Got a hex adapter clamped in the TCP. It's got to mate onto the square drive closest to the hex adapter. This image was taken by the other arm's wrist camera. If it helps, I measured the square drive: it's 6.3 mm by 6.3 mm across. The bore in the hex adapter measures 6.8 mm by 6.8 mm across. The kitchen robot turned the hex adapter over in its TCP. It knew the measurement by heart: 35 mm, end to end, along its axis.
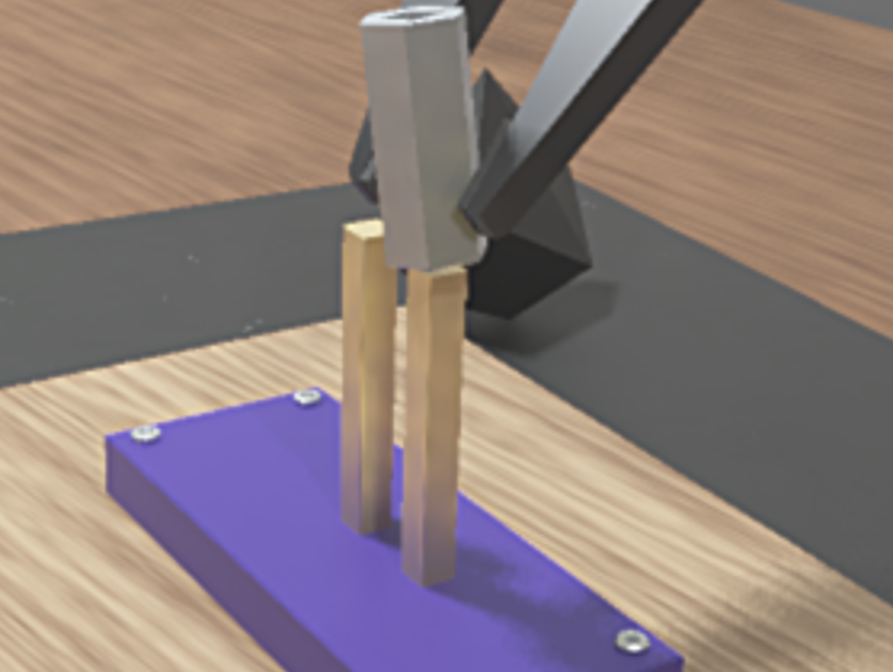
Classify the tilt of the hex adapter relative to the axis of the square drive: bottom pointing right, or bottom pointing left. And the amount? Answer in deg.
7° right
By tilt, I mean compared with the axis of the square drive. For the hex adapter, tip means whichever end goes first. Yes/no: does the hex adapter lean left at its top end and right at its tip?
yes
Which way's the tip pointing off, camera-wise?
Toward the camera.
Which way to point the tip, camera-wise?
Away from the camera.
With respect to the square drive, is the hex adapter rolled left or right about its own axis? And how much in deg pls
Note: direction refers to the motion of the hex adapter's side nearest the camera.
20° right
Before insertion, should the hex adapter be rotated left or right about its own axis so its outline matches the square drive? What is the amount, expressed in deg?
20° left
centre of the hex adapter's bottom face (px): [437, 257]
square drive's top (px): [436, 267]
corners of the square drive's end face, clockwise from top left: [406, 264], [443, 257], [467, 270], [429, 278]
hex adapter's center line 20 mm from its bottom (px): [423, 119]
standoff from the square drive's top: 3.0 mm
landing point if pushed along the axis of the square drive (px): [436, 276]
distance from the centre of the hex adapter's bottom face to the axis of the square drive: 3.7 mm
